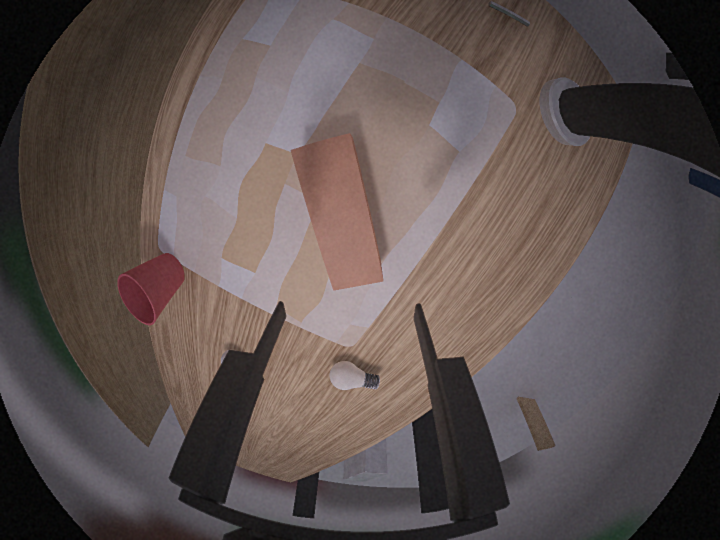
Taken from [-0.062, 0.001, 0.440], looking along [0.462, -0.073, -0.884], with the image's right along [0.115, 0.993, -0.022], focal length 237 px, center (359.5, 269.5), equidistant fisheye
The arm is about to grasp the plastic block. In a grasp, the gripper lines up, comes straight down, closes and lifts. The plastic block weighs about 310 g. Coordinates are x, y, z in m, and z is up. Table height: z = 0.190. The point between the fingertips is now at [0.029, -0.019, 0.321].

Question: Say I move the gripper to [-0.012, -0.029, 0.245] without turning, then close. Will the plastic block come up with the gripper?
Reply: No.

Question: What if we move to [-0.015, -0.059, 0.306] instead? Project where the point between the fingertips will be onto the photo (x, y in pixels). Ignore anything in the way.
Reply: [279, 245]

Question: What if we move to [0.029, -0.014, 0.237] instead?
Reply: [360, 255]
